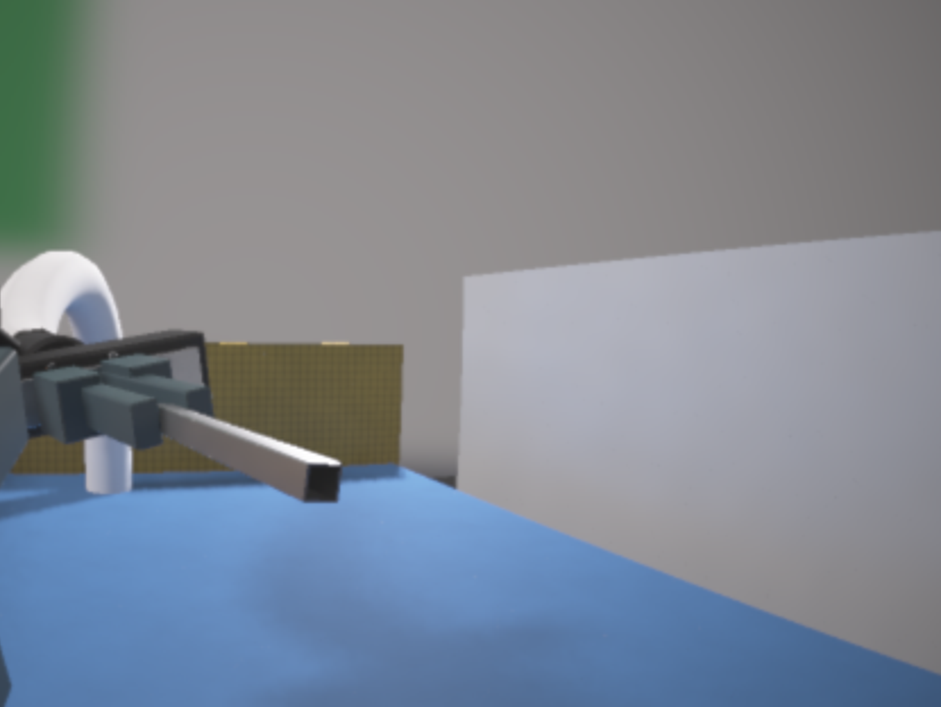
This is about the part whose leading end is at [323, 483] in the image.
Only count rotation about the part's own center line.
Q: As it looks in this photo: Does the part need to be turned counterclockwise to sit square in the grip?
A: yes

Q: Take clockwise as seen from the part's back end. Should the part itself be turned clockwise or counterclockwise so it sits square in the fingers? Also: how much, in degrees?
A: clockwise, 15°

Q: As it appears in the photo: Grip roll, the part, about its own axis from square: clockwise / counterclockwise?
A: clockwise

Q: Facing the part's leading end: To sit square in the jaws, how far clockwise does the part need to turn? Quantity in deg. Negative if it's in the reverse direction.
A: -15
